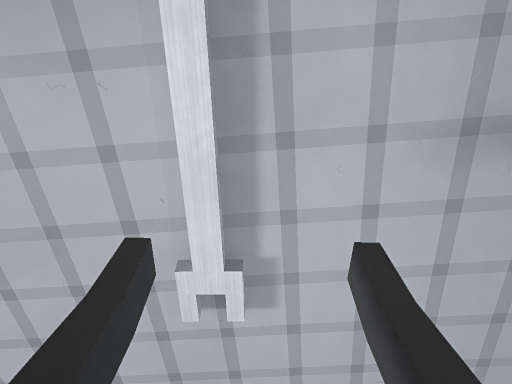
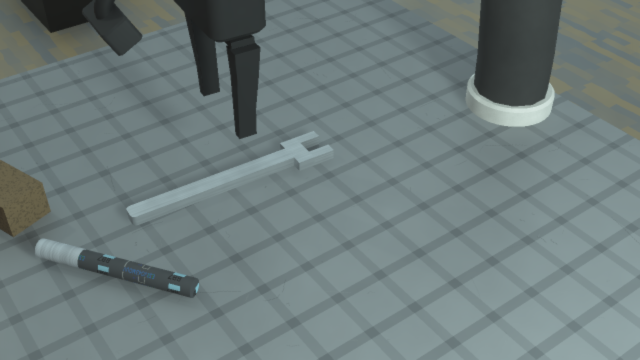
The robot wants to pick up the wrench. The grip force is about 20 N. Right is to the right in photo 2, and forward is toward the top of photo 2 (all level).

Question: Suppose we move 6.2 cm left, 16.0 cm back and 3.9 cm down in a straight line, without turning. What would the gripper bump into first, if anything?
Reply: Nothing
